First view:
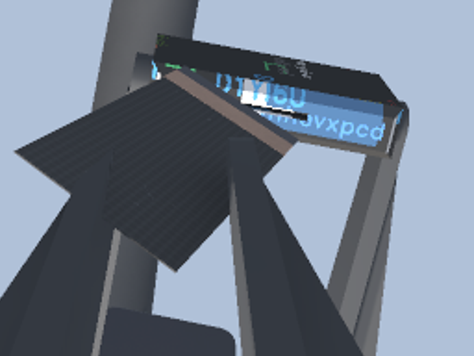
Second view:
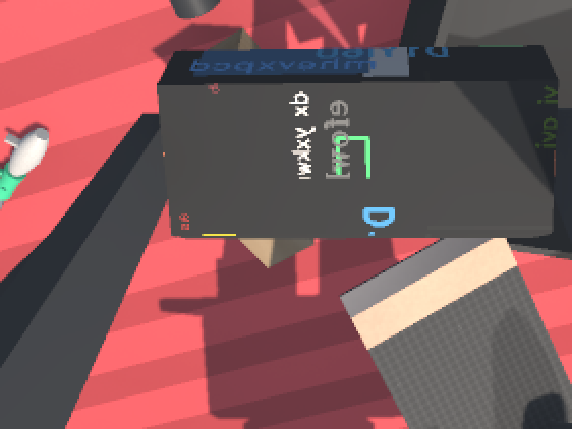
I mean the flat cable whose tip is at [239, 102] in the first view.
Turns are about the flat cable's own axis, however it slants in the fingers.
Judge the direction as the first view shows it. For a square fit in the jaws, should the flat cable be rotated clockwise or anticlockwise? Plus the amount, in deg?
28.6° anticlockwise
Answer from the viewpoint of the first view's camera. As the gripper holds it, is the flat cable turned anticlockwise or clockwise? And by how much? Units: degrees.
28.6° clockwise
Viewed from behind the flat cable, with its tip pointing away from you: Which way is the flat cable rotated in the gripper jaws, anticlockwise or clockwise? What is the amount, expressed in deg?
28.6° clockwise
